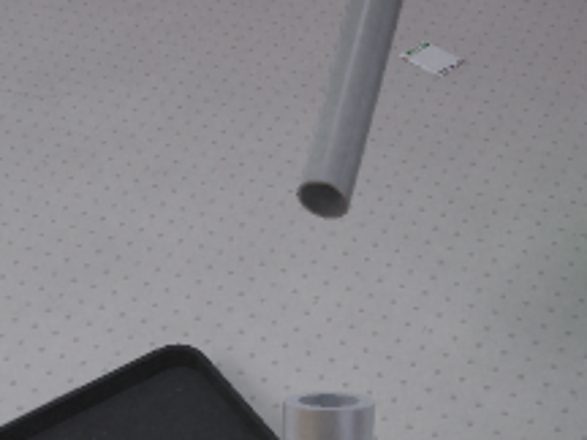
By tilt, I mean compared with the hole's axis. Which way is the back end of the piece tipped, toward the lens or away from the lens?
Away from the lens
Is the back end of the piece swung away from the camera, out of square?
Yes
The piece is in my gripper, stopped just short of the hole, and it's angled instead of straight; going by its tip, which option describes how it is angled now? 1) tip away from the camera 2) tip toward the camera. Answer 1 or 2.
2
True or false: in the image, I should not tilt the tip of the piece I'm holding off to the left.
True
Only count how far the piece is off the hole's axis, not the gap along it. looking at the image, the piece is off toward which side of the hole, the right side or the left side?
the left side
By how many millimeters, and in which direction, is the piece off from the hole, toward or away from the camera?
5.5 mm away from the camera
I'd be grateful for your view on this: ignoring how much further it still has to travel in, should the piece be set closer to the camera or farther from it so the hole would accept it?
closer
